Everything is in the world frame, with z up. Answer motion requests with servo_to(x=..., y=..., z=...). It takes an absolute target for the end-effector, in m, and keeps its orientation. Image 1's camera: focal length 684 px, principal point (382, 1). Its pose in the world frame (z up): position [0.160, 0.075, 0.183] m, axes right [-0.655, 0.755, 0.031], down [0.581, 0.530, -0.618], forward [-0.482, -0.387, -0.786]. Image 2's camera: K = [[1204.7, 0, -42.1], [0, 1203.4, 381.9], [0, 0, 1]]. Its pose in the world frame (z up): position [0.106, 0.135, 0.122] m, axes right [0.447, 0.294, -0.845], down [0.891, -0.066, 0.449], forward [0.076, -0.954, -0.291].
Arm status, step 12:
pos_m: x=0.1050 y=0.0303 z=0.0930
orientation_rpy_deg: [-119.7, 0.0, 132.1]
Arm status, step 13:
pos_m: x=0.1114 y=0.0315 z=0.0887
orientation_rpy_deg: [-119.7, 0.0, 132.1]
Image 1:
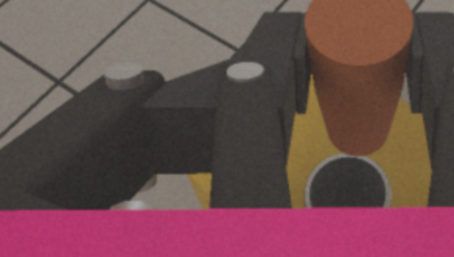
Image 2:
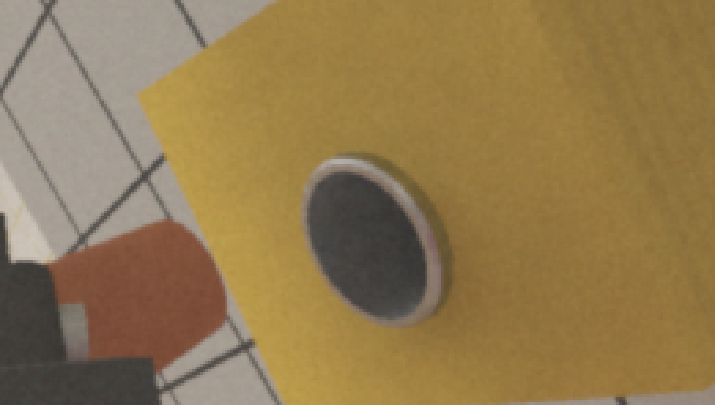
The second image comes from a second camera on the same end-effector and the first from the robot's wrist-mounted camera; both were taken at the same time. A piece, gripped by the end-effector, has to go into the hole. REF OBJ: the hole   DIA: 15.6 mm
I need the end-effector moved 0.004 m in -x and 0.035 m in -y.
servo_to(x=0.1074, y=-0.0035, z=0.0887)
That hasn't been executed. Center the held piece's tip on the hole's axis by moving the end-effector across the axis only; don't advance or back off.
servo_to(x=0.1168, y=0.0336, z=0.0887)
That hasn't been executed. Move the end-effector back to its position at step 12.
servo_to(x=0.1050, y=0.0303, z=0.0930)
